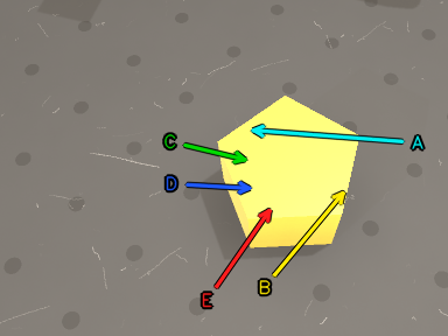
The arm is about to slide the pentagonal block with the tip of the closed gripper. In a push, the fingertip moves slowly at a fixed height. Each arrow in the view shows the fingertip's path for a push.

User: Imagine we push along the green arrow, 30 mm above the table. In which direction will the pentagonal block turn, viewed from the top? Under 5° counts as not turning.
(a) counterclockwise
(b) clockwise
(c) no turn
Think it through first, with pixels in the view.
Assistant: The push goes from (185, 145) to (244, 159).
In the view, it goes mostly right.
The center of mass is at (288, 178). Projected to the push's height, it's at (289, 169).
The push's line passes through the center of mass.
Pushing right, through the center of mass, slides it with almost no turn.
Answer: c
